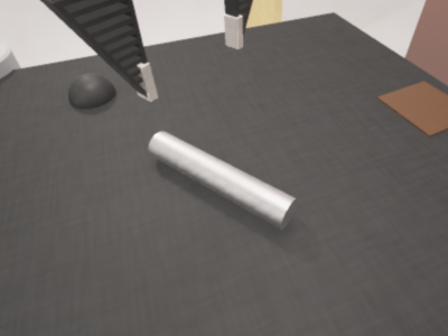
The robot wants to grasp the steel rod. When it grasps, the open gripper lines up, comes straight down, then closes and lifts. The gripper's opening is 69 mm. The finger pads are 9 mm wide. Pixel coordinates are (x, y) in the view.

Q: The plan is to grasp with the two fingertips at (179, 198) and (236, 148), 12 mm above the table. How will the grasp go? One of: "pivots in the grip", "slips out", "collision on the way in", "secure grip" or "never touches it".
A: secure grip
